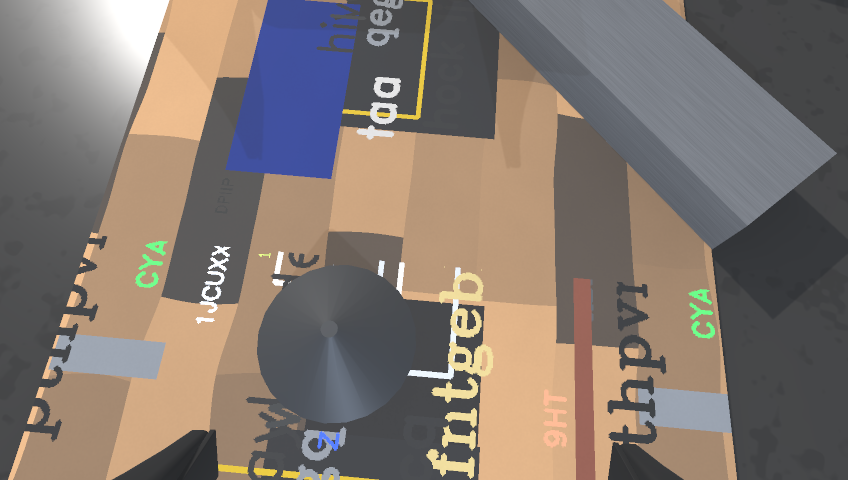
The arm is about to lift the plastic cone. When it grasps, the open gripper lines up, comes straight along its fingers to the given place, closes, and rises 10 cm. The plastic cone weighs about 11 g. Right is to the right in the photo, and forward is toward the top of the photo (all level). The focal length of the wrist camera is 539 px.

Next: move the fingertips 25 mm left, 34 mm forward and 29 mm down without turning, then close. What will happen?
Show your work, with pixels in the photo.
Open fingertips: [179, 318] and [470, 328]
Their height above the table: 21 mm
Way in: clear.
Between the pads: nothing. They close 2 mm short of it.
Answer: The fingers miss it, and close on air.

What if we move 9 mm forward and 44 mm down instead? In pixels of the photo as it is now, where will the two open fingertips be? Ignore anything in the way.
[273, 418] and [553, 427]
